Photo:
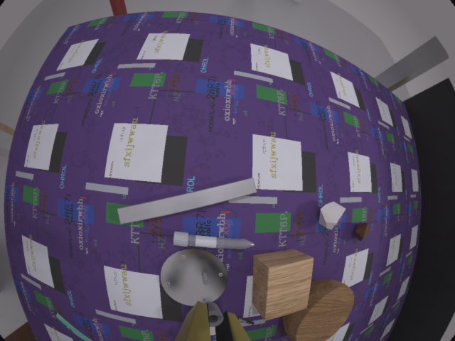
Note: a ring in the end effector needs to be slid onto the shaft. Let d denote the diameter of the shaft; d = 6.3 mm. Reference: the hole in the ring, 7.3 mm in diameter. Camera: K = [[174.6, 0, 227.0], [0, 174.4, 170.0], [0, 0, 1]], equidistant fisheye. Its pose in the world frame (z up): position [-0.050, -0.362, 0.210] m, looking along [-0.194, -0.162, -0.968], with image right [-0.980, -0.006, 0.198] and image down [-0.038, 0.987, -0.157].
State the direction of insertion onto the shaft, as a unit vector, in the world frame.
[0.00, 0.00, -1.00]

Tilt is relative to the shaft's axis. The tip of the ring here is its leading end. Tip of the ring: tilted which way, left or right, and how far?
5° to the left

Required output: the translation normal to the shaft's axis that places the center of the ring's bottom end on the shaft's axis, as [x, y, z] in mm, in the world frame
[-1.7, -3.0, 0.0]

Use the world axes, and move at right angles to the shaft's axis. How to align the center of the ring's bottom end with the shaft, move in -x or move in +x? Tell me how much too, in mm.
-x, 1.7 mm

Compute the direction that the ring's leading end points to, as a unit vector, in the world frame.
[0.08, 0.13, -0.99]
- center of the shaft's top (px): (206, 282)
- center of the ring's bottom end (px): (208, 309)
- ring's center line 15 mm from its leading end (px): (212, 318)
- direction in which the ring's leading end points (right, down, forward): [-0.27, 0.29, 0.92]
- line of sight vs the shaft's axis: 28 degrees
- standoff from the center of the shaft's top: 45.0 mm
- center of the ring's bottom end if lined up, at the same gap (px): (211, 306)
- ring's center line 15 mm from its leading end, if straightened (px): (211, 320)
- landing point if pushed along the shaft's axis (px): (204, 285)
